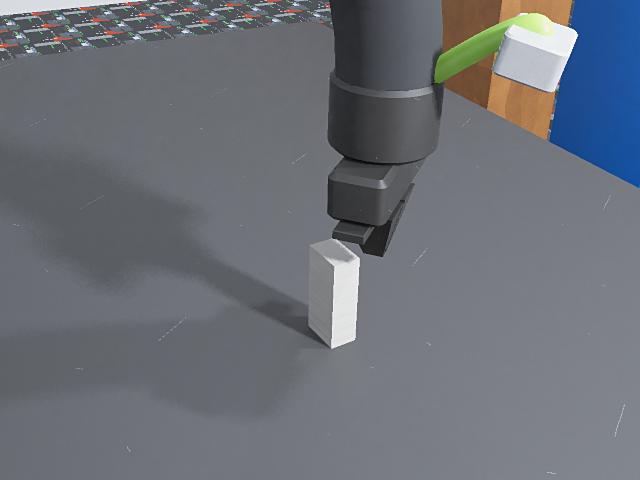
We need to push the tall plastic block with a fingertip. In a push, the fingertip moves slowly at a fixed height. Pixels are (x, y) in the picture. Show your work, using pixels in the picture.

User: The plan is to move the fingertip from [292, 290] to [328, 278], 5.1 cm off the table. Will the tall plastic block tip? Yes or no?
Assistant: Center of mass: [332, 293]
The push is 5.1 cm up, and the edge of the base is 1.1 cm past the center of mass.
Tipping takes table friction over about 0.2, and most tables have more.
Answer: Yes
